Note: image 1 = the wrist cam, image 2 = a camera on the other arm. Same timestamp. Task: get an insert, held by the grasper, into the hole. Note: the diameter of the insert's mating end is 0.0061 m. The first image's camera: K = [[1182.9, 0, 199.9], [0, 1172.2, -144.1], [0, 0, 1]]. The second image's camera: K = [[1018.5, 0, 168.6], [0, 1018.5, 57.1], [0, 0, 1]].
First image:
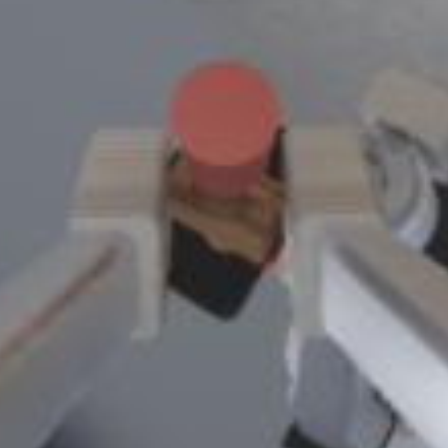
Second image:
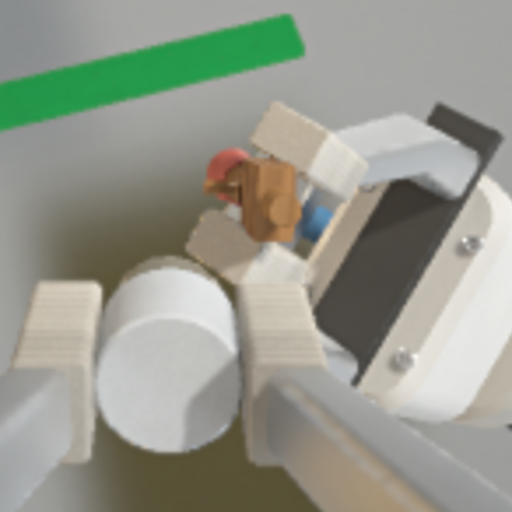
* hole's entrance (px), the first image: [362, 171]
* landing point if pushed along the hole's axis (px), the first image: [263, 267]

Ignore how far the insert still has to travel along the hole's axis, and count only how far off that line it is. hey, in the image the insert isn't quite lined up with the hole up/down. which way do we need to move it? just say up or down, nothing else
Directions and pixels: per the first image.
up

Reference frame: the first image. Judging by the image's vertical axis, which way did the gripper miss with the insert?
Down
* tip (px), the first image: [227, 230]

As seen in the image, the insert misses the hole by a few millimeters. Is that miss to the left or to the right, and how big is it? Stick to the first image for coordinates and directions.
To the left, 16.9 mm

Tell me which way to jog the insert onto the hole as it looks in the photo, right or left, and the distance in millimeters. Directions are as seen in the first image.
Right, 16.9 millimeters
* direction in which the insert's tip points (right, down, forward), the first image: [0.02, 0.54, 0.84]
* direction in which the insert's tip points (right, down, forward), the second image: [0.14, 0.02, -0.99]
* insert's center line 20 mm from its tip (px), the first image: [226, 188]
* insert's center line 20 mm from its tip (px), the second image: [260, 193]
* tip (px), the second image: [286, 210]

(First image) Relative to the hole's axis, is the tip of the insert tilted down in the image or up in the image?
down

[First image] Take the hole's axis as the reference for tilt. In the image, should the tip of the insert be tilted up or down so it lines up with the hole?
up
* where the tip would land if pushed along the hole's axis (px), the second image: [304, 268]
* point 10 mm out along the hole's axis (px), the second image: [169, 281]
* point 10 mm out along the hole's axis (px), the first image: [354, 153]

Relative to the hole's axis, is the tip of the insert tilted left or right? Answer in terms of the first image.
left

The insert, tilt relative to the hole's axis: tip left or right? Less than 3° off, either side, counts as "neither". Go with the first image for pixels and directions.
left
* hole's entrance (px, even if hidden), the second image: [169, 307]

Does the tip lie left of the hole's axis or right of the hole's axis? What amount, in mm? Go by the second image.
22.0 mm right

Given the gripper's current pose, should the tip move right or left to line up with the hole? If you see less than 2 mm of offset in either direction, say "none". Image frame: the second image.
left

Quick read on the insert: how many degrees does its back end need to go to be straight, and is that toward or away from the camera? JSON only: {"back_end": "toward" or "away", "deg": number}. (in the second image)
{"back_end": "toward", "deg": 9}

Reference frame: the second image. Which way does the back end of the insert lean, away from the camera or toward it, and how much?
Away from the camera, 9 degrees.
